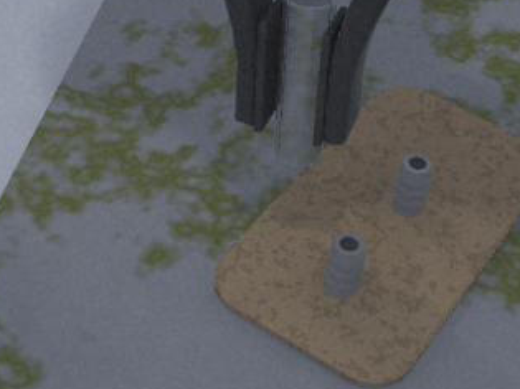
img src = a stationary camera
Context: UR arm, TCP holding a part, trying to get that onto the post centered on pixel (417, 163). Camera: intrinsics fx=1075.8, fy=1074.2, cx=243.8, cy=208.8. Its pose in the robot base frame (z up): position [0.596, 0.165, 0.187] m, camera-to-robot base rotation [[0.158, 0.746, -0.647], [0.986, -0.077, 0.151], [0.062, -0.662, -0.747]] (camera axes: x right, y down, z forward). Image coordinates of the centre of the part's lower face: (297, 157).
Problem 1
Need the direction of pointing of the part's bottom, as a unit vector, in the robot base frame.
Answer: [0.30, -0.04, -0.95]
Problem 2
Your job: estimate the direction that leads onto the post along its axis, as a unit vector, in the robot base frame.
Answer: [0.00, 0.00, -1.00]
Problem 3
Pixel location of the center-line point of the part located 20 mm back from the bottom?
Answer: (303, 84)
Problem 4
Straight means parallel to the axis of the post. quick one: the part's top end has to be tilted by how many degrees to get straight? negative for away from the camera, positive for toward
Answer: +17°
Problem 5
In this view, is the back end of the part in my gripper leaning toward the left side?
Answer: Yes
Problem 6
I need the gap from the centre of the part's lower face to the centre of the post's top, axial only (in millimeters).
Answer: 8.3
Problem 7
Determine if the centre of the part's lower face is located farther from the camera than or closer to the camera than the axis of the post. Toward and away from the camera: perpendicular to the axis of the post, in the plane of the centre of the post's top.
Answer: Closer
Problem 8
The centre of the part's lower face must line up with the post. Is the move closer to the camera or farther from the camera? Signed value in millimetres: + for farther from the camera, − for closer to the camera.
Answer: 14.7
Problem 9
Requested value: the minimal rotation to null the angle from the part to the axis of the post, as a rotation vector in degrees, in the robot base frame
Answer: [2, 17, 0]
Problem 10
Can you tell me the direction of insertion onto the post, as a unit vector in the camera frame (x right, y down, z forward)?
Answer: [-0.06, 0.66, 0.75]
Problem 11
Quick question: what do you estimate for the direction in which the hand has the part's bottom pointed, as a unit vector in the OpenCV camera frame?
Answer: [-0.05, 0.86, 0.51]
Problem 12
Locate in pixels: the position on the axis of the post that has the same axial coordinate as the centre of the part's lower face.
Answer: (423, 140)
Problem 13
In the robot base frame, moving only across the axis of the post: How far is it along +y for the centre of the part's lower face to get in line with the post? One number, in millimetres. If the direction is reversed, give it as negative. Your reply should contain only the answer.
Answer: 33.5
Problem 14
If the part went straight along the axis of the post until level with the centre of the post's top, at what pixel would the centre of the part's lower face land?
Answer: (294, 180)
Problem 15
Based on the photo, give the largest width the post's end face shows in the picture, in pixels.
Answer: 28
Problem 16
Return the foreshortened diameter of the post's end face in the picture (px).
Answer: 20
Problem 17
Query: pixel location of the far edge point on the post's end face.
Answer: (418, 153)
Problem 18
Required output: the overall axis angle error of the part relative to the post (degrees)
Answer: 18
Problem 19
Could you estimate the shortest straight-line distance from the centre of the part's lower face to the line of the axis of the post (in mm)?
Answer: 33.6
